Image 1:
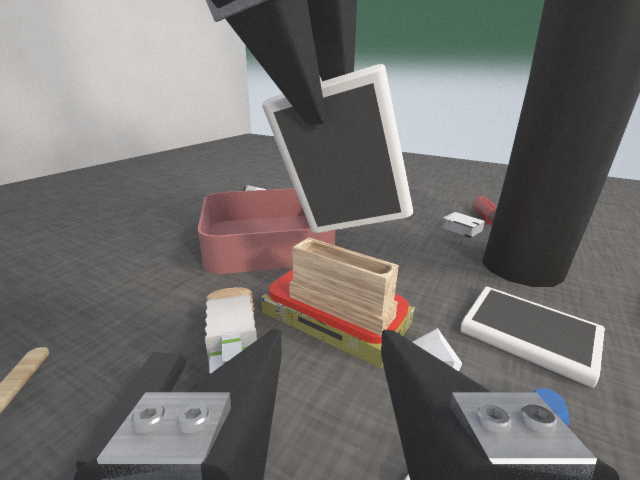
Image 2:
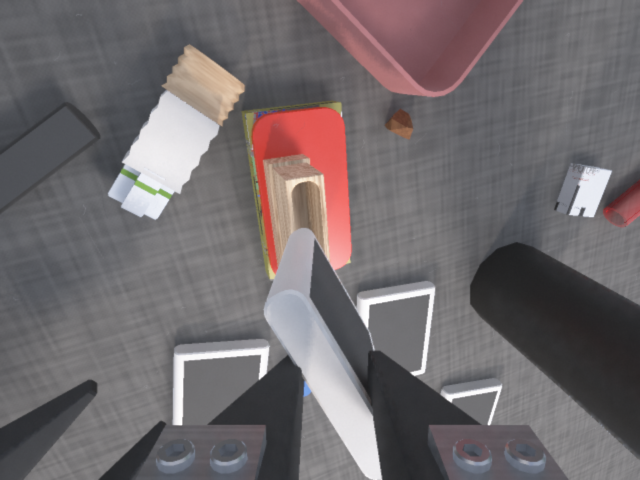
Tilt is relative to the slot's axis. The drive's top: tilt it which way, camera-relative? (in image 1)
Away from the camera.
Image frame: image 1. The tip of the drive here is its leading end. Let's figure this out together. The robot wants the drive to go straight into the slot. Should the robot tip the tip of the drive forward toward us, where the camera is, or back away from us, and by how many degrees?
Forward toward us, 11 degrees.
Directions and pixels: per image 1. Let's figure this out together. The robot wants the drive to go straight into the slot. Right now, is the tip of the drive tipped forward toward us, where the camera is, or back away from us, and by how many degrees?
Back away from us, 11 degrees.
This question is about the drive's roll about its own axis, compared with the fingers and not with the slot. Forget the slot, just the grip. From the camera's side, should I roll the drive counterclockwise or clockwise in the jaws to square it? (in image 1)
clockwise
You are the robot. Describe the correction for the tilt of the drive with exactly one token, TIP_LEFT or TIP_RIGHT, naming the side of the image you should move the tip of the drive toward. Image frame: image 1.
TIP_LEFT
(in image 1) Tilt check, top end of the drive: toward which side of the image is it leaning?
Left
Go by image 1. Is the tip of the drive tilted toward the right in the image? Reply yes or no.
yes
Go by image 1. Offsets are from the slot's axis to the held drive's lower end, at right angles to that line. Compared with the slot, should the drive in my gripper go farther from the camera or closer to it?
It should go farther from the camera.
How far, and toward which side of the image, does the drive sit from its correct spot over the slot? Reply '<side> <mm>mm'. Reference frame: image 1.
right 10mm
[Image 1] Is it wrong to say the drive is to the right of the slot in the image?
No
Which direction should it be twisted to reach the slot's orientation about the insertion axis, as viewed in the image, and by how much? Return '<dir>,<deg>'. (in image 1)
clockwise,23
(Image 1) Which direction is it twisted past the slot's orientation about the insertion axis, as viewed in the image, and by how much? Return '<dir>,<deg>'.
counterclockwise,23
